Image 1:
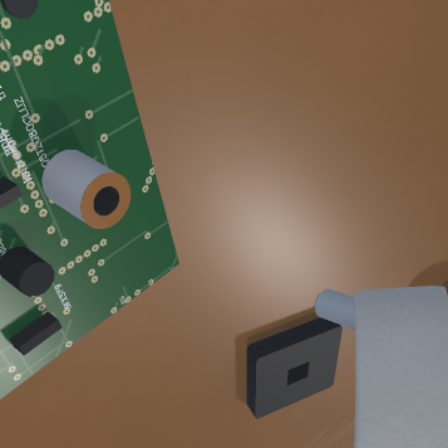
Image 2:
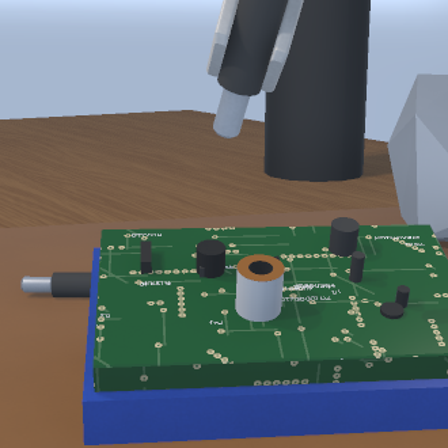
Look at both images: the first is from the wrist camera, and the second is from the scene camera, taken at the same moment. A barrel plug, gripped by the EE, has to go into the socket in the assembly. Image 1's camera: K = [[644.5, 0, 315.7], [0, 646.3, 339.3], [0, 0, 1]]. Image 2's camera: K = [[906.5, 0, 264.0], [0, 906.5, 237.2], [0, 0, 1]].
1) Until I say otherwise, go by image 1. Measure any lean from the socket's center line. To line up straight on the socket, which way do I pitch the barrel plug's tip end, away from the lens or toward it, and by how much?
Toward the lens, 9°
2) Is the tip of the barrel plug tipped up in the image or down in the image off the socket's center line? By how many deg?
Down, 9°
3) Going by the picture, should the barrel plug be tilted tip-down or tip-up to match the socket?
tip-up
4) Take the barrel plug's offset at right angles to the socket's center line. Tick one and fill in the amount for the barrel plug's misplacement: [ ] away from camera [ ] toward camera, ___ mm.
Away from camera, 16.3 mm
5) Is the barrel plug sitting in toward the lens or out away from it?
out
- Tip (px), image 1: (321, 301)
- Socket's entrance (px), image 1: (106, 201)
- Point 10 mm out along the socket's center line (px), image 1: (140, 222)
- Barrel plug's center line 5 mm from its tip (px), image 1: (342, 309)
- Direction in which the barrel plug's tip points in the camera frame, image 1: [-0.78, -0.30, 0.55]
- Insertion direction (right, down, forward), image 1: [-0.77, -0.48, 0.42]
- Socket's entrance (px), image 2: (260, 267)
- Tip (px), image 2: (225, 133)
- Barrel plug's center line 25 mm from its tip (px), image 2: (258, 18)
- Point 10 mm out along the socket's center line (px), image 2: (263, 232)
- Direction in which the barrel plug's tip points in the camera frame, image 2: [-0.27, 0.80, 0.54]
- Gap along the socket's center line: 42.2 mm
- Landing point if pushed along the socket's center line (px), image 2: (219, 300)
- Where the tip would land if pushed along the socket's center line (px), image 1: (168, 211)
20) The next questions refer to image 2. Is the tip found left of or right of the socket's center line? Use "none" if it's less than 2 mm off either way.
Left
